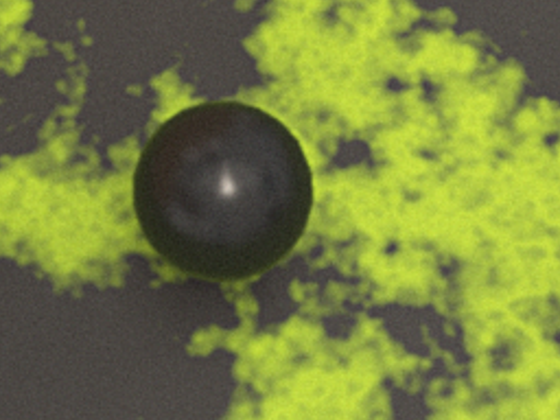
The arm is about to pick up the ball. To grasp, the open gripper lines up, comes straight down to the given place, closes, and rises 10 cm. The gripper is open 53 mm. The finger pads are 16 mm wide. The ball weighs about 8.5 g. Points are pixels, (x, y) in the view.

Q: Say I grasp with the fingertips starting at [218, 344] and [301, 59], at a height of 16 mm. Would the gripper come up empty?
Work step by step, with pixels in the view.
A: Way in: clear.
The fingers overlap it by 14 mm from their tips.
Width at the pads: 29 mm
Once gripped, the pads press on it about 10° from head-on.
Weight: about 8.5 g
Center of mass: [222, 191], 7 mm horizontally from the middle of where it's gripped
The pads can hold that.
Answer: No
